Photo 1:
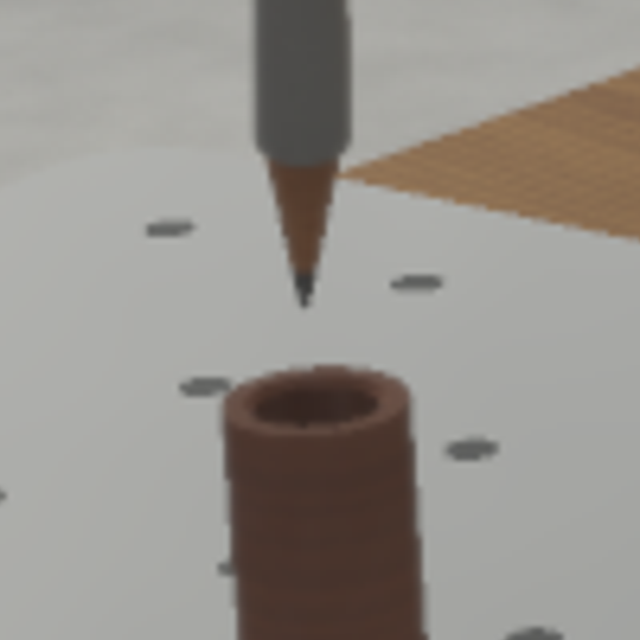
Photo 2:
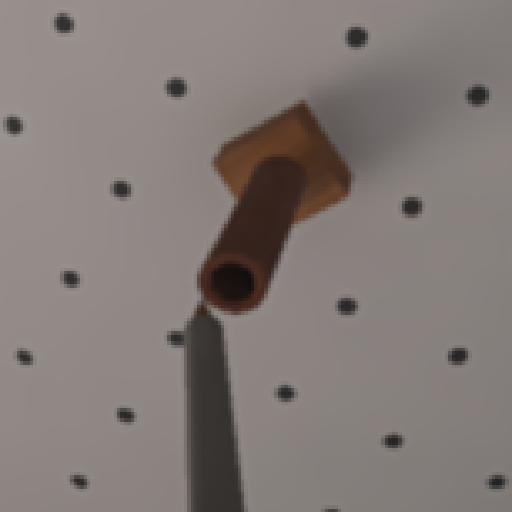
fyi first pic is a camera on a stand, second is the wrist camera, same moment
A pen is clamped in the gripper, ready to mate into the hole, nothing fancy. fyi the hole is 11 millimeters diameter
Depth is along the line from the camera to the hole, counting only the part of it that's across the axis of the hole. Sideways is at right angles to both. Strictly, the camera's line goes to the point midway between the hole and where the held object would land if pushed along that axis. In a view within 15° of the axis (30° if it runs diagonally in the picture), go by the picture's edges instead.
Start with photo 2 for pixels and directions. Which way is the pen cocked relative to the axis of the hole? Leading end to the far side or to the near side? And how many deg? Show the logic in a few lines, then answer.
Leading end at (201, 301)
50 mm back along its center line: (208, 399)
If it were straight, that would be at (138, 419)
The difference has a component of 40.5 px to the near side
At about 4.14 px/mm, that's 40.5 / 4.14 = 9.8 mm
Its rear end leans asin(9.8 / 50) = 11° that way, so its leading end points to the far side
Answer: Far side, 11°

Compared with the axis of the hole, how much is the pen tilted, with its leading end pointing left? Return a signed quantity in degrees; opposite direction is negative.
11

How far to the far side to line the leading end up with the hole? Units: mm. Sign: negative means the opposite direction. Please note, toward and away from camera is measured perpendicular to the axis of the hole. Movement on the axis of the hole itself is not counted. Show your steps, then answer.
Photo 2: leading end at (201, 301), hole at (232, 284)
Photo 1: leading end at (304, 306), hole at (315, 400)
Let g be the gap along the axis, d the offset away from photo 2's camera, and s the offset to the right in photo 2
s ≈ -4.6 mm
In photo 2 it looks 6.4 mm out along the axis: 0.5 g + 0.87 d + 0.02 s = 6.4
In photo 1 it looks 8.2 mm out along the axis: 0.93 g + 0.21 d - 0.29 s = 8.2
Solving: g = 6.5 mm, d = 3.7 mm
Answer: -3.7
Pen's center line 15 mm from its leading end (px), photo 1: (302, 163)
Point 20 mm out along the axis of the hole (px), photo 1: (300, 181)
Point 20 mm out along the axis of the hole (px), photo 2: (213, 324)
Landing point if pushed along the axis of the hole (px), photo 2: (208, 288)
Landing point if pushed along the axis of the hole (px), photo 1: (309, 376)

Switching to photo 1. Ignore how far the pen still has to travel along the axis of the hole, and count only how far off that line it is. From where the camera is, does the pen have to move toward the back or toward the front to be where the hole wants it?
front

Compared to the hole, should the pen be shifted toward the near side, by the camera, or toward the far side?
Toward the near side, 5.9 mm.
